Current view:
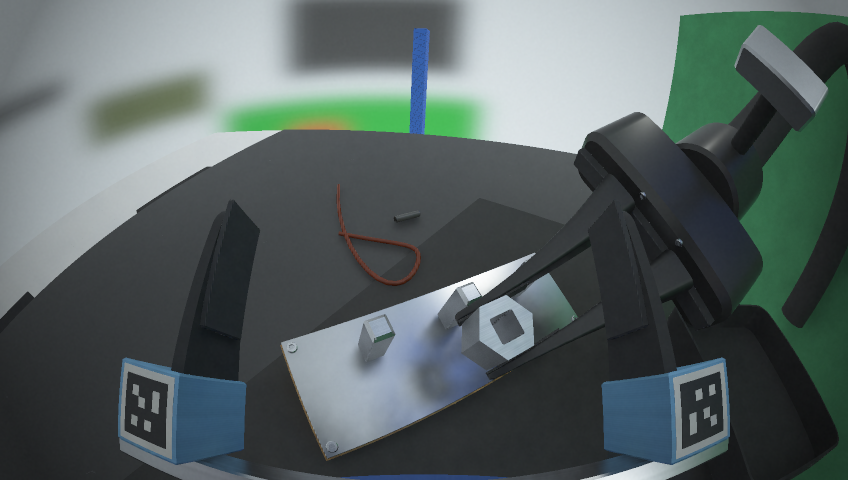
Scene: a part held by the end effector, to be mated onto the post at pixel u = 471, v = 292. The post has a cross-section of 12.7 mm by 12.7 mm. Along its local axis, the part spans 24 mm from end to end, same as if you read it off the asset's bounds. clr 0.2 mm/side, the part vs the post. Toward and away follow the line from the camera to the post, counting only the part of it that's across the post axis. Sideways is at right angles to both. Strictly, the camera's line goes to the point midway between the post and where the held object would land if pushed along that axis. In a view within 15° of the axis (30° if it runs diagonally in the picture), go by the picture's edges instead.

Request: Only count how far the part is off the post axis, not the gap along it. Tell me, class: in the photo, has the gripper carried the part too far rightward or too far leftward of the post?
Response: It has carried it too far rightward.

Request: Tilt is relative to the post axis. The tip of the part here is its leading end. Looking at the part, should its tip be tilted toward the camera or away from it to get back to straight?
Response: toward

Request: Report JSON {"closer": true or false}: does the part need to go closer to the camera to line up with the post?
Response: {"closer": false}
